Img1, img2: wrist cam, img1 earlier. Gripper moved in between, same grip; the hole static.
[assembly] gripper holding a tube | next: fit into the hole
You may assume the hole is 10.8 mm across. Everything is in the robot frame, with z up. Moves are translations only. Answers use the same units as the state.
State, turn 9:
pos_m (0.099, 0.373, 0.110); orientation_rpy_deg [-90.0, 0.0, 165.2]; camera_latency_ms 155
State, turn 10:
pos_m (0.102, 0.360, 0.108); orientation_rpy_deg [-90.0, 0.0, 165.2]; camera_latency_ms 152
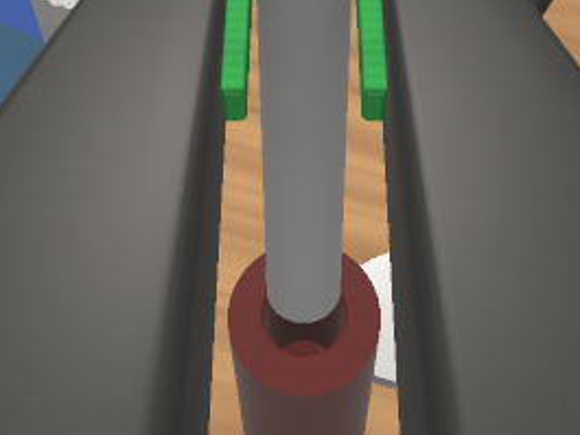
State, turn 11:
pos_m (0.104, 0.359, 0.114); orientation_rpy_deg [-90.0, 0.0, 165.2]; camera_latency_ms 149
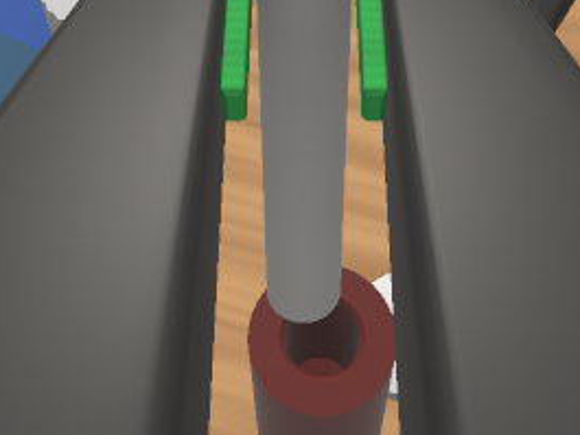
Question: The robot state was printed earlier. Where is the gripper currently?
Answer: (0.104, 0.359, 0.114)
